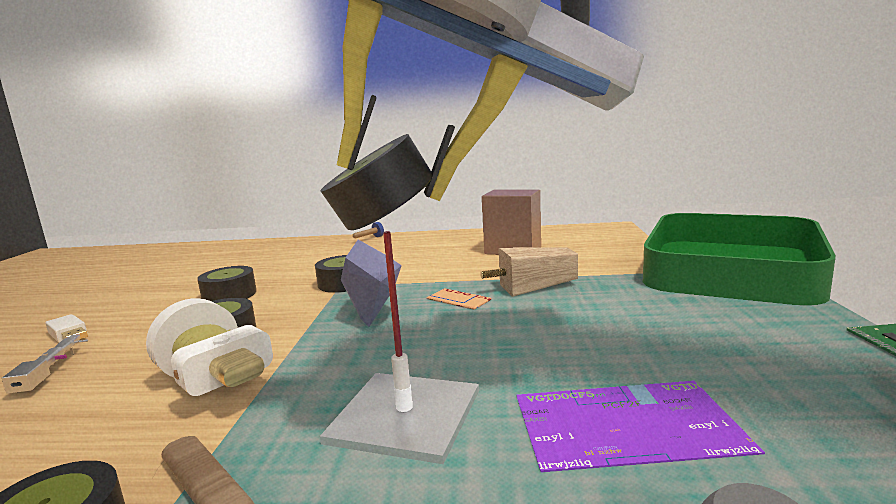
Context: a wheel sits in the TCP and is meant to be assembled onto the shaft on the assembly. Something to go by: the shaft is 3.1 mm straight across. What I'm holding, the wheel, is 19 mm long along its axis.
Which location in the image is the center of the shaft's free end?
[386, 231]
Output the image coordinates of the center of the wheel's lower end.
[390, 202]
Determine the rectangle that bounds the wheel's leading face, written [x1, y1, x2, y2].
[347, 173, 433, 231]
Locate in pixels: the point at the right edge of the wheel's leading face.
[433, 174]
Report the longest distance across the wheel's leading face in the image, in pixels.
102 px
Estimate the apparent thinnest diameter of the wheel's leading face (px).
18 px
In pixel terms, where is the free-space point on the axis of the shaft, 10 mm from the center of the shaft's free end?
[384, 208]
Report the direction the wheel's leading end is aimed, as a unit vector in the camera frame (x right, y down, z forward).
[0.52, 0.80, 0.30]
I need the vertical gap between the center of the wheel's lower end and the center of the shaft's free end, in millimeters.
12.2 mm
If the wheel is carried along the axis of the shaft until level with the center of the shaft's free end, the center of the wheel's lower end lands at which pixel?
[393, 231]
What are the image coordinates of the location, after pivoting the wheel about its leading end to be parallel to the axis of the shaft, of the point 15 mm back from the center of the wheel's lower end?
[386, 165]
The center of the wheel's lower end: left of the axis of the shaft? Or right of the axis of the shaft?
Right
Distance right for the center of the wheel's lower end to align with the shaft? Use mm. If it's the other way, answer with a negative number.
-2.7
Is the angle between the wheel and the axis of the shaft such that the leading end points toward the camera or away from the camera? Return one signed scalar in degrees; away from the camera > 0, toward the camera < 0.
+1
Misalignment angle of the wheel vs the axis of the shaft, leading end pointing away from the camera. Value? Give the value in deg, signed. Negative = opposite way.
+1
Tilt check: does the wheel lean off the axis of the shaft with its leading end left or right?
Right
